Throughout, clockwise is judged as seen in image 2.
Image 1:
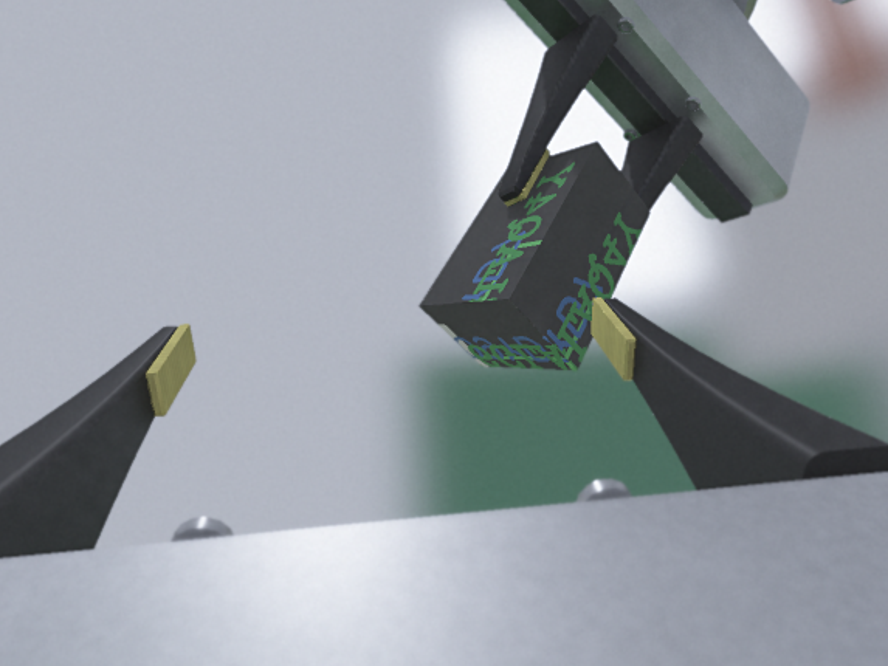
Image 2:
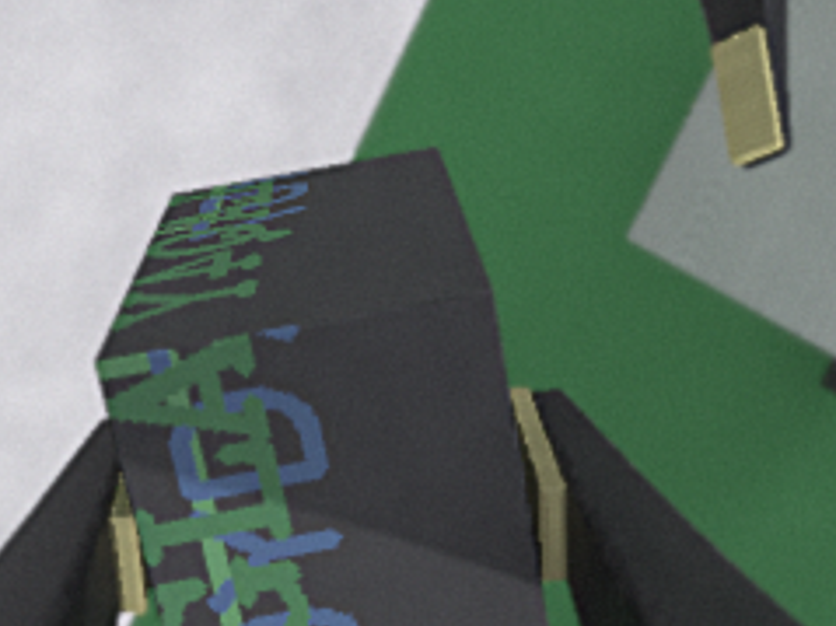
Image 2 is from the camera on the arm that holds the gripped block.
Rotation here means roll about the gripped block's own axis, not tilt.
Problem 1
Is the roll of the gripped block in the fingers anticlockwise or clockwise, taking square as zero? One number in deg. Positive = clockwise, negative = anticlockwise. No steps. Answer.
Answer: -7.7
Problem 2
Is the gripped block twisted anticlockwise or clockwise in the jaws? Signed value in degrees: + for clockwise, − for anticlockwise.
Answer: -7.7
